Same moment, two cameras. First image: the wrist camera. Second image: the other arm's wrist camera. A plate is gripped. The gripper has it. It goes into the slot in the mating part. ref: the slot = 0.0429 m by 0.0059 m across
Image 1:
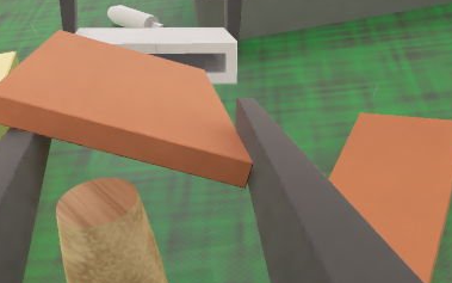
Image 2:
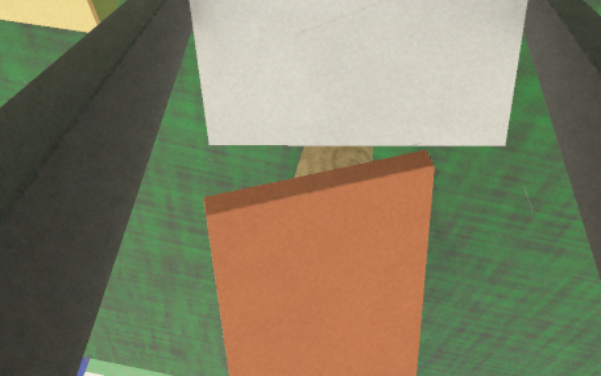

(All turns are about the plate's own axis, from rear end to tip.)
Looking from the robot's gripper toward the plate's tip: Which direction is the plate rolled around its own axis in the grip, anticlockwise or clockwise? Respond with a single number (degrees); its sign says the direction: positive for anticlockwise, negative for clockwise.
-16
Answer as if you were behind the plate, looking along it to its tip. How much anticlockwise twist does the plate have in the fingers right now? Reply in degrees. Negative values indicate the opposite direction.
-16
